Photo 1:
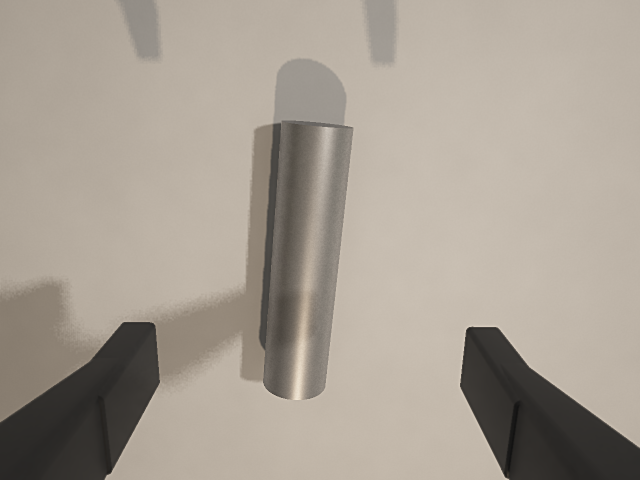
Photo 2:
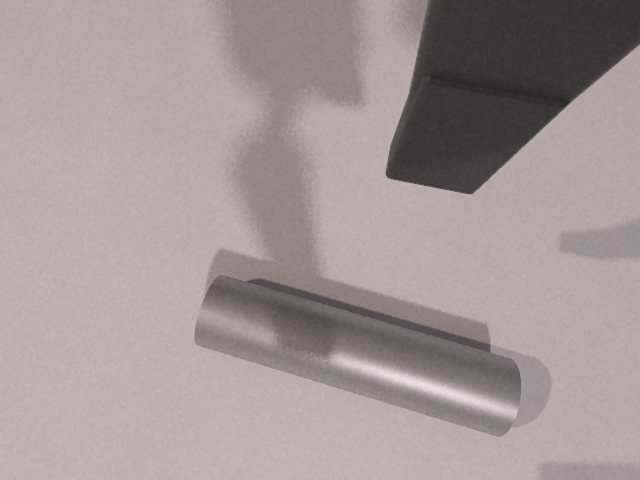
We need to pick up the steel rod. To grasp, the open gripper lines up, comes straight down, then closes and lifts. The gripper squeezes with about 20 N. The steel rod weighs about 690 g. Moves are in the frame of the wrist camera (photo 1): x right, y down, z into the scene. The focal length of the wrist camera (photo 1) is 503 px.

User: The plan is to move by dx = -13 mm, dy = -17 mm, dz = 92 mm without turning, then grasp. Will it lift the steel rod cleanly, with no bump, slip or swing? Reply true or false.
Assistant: true
